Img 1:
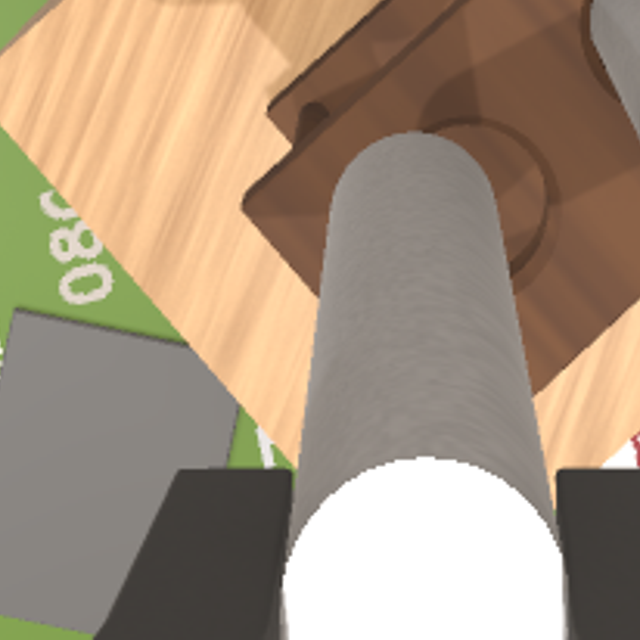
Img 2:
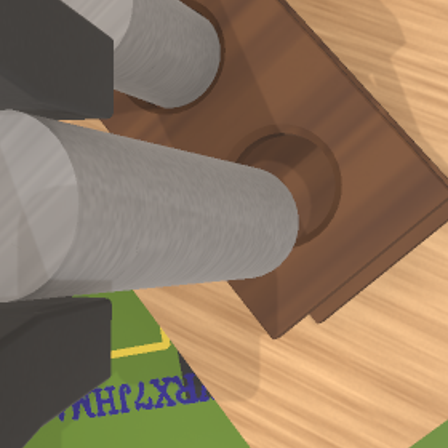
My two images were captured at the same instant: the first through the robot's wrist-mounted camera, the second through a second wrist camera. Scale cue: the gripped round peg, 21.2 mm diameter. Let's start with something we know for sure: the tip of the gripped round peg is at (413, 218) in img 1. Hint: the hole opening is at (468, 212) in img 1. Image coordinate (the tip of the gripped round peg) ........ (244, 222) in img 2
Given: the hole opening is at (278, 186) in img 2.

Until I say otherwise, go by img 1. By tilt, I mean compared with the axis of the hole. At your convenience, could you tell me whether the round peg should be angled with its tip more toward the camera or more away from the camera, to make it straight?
Toward
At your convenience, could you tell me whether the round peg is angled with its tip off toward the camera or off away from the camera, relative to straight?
Away
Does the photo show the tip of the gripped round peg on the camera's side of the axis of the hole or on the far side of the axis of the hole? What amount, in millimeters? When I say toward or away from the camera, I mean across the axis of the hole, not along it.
4.1 mm to the camera's side
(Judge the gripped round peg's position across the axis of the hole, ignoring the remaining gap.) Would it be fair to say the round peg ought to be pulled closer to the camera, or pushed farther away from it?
pushed
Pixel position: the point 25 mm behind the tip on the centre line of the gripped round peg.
(415, 297)
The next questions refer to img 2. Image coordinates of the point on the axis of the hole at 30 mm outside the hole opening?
(232, 176)
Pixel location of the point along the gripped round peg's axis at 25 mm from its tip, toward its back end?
(194, 219)
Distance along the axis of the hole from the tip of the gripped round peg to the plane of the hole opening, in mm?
11.5 mm
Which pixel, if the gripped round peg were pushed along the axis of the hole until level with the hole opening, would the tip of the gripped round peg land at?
(260, 223)
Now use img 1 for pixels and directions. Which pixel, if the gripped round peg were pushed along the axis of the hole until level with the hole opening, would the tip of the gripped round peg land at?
(412, 185)
